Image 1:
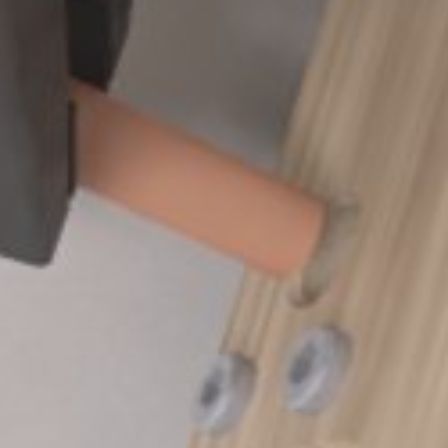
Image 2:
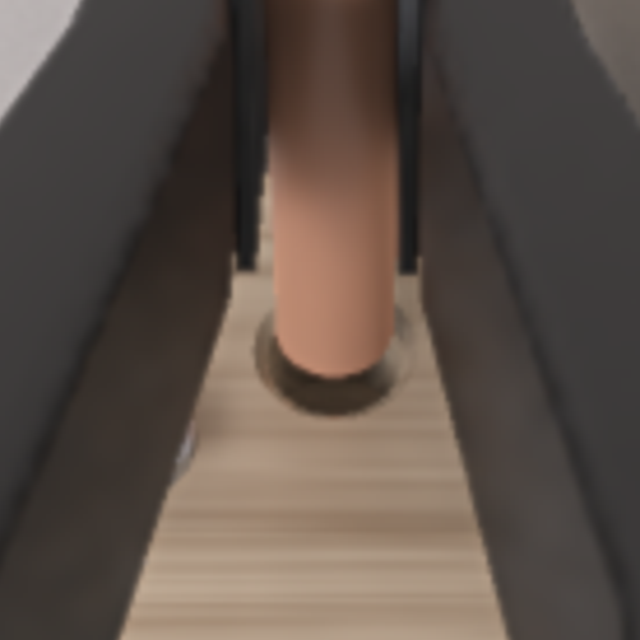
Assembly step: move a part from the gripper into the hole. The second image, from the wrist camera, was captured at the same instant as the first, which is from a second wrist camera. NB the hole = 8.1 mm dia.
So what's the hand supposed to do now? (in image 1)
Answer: It's lined up and straight, so guide it straight in.
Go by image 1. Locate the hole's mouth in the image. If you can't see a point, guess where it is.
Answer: [322, 248]
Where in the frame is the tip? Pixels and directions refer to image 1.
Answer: [297, 238]
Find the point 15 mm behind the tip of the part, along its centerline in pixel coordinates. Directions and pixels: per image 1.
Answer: [124, 156]
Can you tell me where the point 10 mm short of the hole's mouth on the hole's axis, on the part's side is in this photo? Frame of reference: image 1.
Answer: [209, 195]
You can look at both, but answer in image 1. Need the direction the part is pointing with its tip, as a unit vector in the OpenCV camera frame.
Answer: [0.87, 0.36, 0.33]
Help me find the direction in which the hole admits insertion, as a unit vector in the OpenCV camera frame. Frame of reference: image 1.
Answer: [0.87, 0.36, 0.33]
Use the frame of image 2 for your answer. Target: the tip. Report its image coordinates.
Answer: [335, 325]
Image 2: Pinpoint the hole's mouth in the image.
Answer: [335, 349]
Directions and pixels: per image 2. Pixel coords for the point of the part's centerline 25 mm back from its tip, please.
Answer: [331, 49]
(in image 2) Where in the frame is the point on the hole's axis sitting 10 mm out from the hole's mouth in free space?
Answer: [334, 248]
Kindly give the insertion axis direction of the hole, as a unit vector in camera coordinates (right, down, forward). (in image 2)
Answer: [-0.03, 0.67, 0.74]
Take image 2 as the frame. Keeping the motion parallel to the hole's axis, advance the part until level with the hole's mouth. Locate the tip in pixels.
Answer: [335, 346]
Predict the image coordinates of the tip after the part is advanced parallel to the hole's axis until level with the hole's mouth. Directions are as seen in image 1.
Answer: [320, 249]
